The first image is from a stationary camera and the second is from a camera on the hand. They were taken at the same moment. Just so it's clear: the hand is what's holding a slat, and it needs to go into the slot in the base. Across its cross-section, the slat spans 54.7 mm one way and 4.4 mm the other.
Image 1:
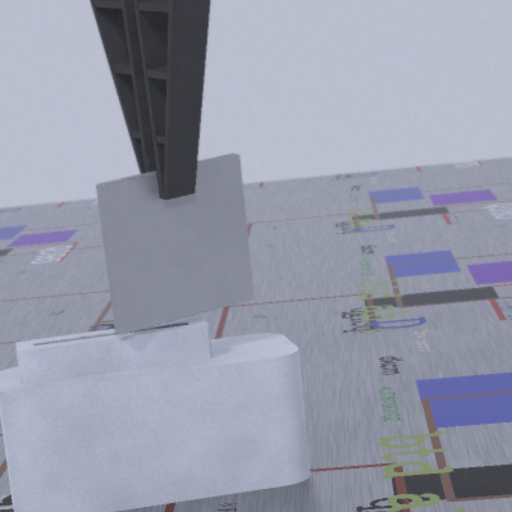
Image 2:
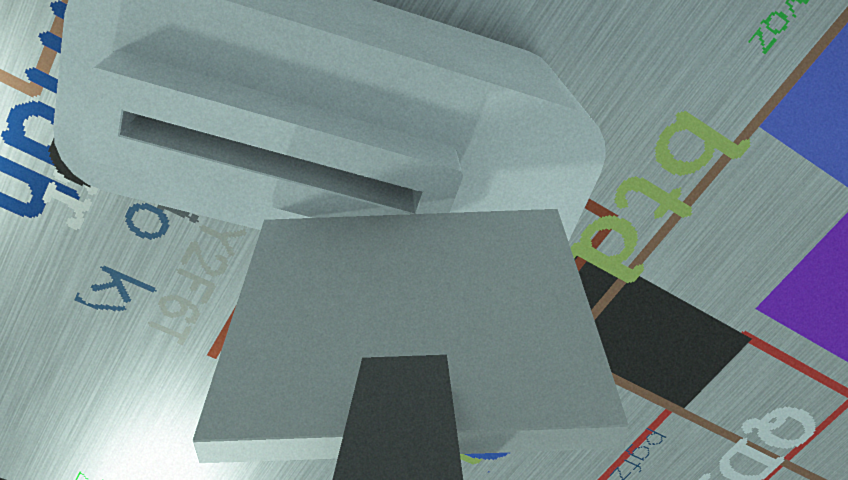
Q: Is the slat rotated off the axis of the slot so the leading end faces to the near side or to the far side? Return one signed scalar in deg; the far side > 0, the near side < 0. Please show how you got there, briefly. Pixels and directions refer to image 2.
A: If it were straight, the slat would be seen about 27° from end-on
It's seen about 32° from end-on
Its tail end leans 32 - 27 = 5° to the far side, so its leading end points to the near side
Answer: -5
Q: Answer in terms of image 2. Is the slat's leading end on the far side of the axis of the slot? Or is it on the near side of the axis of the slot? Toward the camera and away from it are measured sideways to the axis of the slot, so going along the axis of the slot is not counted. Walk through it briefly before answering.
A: Image 2: leading end at (411, 223), slot at (276, 165)
Image 1: leading end at (186, 315), slot at (111, 333)
Let g be the gap along the axis, d the offset away from image 2's camera, and s the offset to the right in image 2
s ≈ 25.7 mm
In image 2 it looks 2.9 mm out along the axis: 0.4 g + 0.89 d - 0.22 s = 2.9
In image 1 it looks 3.3 mm out along the axis: 0.98 g - 0.19 d + 0.05 s = 3.3
Solving: g = 3.6 mm, d = 8.0 mm
Answer: Far side
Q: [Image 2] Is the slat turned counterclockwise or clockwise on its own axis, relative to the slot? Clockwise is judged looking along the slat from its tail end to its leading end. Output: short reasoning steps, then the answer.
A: Across its leading end, its midline runs from (266, 228) to (556, 218)
Matched to the slot, that would run from (267, 184) to (544, 260)
So it's rolled about 20° counterclockwise
Answer: Counterclockwise
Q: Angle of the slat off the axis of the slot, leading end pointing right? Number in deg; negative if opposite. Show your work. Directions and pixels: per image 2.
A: Leading end at (411, 223)
30 mm back along its center line: (411, 327)
If it were straight, that would be at (420, 314)
The difference has a component of 7.3 px left
At about 6.52 px/mm, that's 7.3 / 6.52 = 1.1 mm
Its tail end leans asin(1.1 / 30) = 2° that way, so its leading end points right
Answer: 2
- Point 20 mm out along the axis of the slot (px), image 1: (104, 278)
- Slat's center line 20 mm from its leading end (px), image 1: (179, 260)
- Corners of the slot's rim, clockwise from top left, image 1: (33, 343), (187, 322), (189, 324), (34, 345)
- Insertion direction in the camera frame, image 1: [0.11, 0.97, 0.21]
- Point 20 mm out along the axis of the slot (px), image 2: (261, 213)
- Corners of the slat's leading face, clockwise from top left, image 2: (264, 219), (557, 208), (555, 228), (268, 238)
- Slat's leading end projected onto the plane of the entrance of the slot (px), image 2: (410, 215)
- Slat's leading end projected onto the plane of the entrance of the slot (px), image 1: (187, 325)
